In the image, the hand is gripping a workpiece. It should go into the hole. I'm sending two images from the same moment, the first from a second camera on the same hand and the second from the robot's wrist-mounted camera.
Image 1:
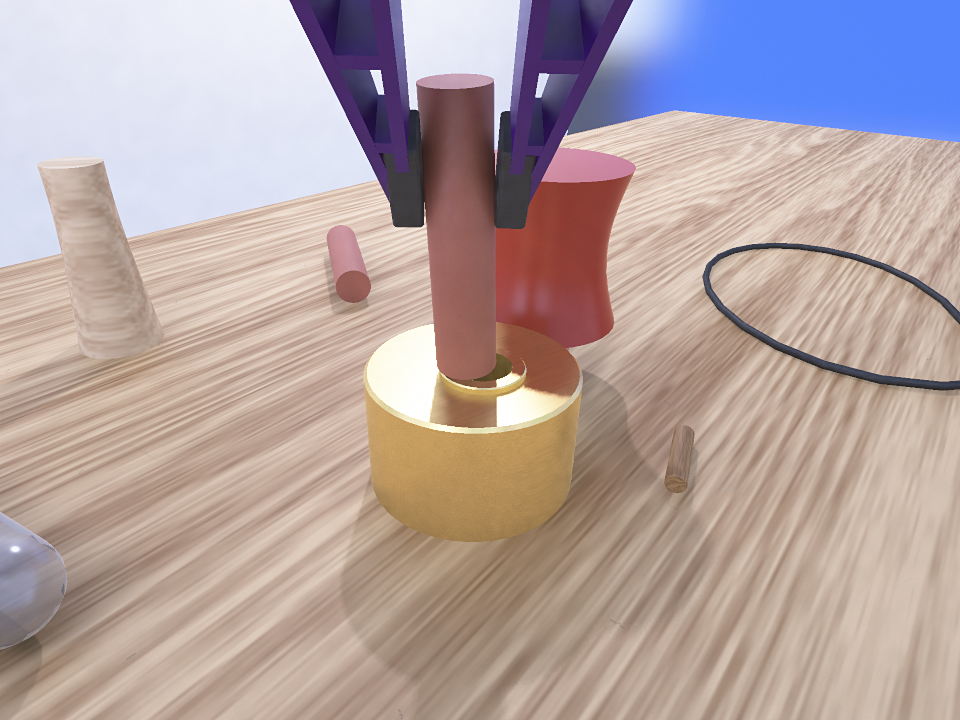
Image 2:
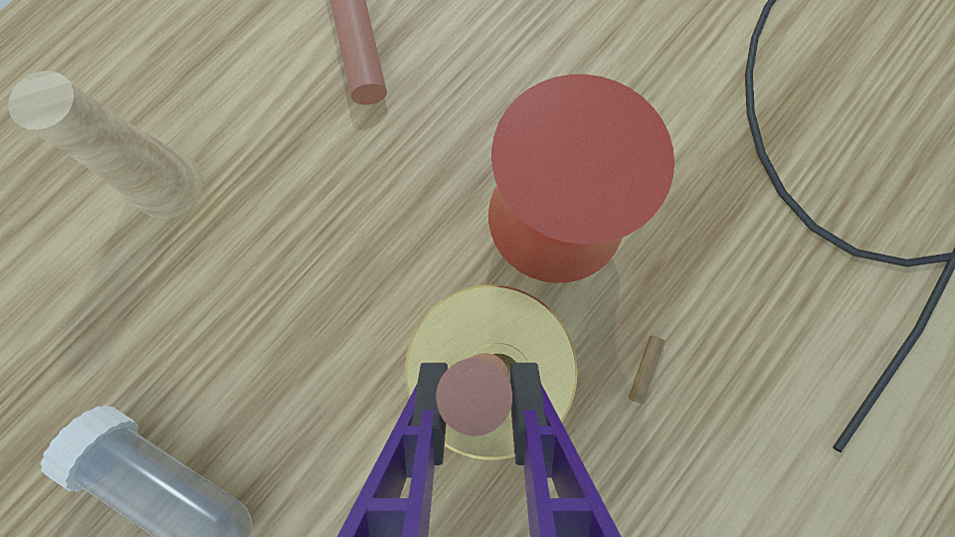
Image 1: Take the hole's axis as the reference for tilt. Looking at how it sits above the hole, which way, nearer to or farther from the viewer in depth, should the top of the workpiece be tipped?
Away from the viewer

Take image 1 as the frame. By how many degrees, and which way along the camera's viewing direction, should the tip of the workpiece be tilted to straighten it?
5° toward the camera

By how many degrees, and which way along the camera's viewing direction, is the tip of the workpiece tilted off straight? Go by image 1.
5° away from the camera

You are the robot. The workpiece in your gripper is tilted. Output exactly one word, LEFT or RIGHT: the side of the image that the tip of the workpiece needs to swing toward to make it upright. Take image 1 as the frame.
LEFT

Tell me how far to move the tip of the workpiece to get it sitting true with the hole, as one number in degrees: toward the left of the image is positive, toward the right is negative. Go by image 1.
2°

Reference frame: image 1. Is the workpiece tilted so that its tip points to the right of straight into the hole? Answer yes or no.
yes

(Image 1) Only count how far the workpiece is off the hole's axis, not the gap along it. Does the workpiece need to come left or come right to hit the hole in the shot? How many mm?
Right, 4.7 mm

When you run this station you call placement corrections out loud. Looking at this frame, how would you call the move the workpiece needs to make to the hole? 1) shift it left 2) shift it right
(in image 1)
2

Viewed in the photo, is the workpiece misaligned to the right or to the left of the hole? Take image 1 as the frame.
Left
